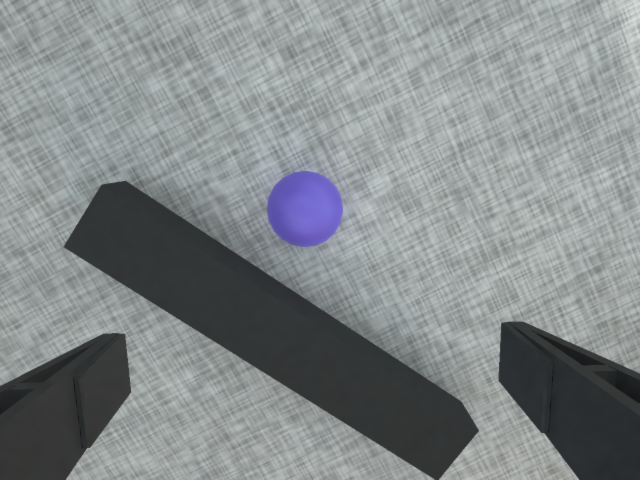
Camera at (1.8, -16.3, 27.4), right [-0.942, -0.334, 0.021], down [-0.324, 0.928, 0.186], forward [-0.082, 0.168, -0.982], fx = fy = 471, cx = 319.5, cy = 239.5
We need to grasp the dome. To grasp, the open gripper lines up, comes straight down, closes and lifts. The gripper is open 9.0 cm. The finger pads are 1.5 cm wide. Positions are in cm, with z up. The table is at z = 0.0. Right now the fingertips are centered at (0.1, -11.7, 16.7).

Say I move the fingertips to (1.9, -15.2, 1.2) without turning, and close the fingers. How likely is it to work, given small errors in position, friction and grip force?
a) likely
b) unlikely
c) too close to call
b

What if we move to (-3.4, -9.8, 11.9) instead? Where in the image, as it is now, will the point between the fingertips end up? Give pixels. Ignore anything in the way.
(387, 374)

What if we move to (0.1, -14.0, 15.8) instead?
(345, 259)

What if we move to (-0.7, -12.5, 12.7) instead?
(343, 288)
